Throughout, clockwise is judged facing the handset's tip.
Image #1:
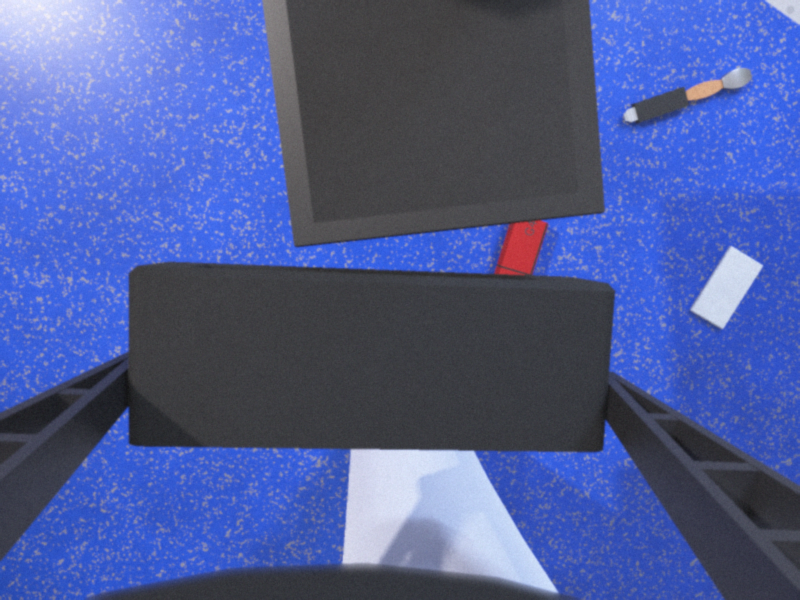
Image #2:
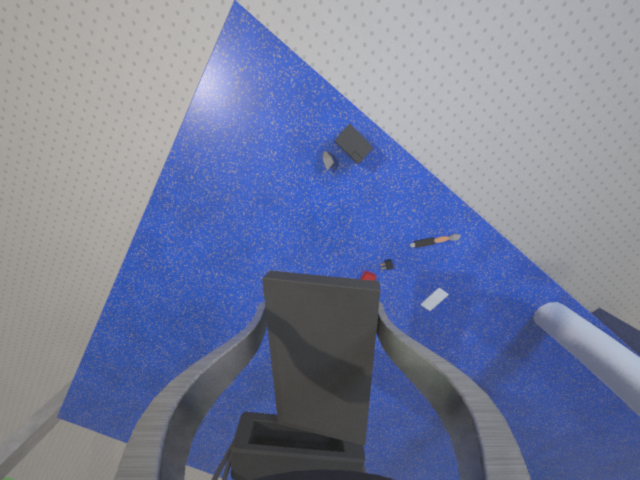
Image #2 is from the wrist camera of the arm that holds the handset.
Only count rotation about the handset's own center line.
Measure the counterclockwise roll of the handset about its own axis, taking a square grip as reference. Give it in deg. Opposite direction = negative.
12
